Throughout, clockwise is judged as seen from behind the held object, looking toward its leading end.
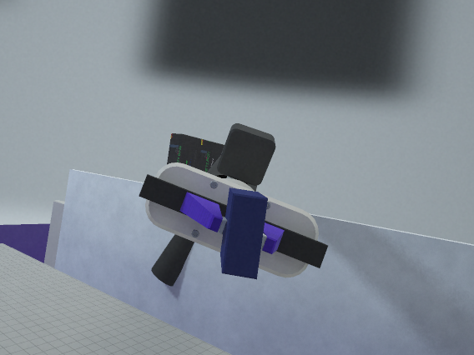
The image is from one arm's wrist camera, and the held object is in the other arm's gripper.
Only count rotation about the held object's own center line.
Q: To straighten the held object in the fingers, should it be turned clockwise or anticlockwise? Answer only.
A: anticlockwise
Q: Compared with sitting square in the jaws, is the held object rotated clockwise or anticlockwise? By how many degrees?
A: clockwise, 13°
